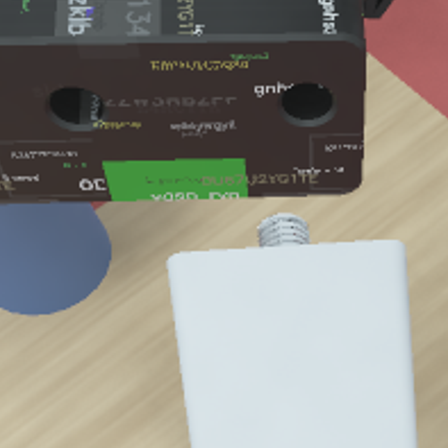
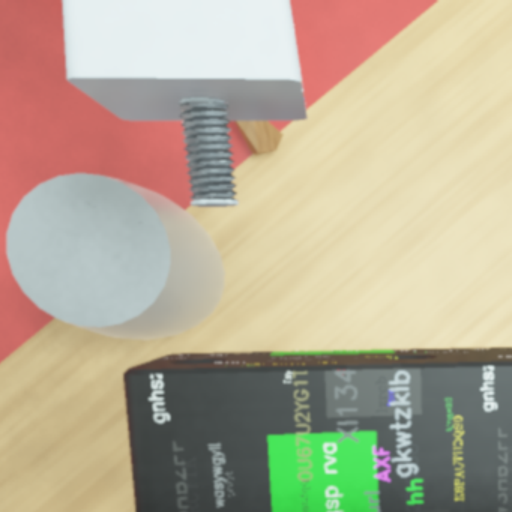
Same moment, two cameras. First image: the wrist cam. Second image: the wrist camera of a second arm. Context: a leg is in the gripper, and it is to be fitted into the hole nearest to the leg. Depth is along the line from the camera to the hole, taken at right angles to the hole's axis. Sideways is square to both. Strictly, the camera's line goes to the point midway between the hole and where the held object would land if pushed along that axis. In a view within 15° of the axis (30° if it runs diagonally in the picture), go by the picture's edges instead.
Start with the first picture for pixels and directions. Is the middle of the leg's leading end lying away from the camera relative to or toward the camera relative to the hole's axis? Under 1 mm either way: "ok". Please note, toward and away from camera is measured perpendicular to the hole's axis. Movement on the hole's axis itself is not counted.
Toward

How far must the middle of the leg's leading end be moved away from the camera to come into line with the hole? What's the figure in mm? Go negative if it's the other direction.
+1.6

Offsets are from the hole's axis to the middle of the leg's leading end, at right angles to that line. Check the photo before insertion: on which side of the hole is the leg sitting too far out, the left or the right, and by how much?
The left, 4.9 mm

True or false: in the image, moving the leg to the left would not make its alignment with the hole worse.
False

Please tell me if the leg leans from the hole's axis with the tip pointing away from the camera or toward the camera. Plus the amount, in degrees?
Away, 2°

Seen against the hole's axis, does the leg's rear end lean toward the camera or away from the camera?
Toward

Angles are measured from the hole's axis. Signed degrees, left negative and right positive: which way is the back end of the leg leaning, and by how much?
+2°

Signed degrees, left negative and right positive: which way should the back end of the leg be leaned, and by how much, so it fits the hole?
-2°

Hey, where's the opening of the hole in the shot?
(307, 105)

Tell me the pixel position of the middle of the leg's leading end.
(283, 229)

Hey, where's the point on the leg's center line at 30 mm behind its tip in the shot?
(298, 393)

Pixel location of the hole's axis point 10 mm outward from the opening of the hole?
(310, 152)

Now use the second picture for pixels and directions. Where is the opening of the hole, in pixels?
(197, 361)

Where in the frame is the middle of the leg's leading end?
(214, 205)

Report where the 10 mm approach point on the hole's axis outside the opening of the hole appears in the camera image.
(193, 304)

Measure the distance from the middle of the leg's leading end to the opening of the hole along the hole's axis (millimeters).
26.5 mm

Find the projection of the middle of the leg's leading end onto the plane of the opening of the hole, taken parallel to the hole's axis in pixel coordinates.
(225, 361)

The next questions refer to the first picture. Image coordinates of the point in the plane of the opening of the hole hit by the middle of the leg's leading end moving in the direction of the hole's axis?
(277, 99)
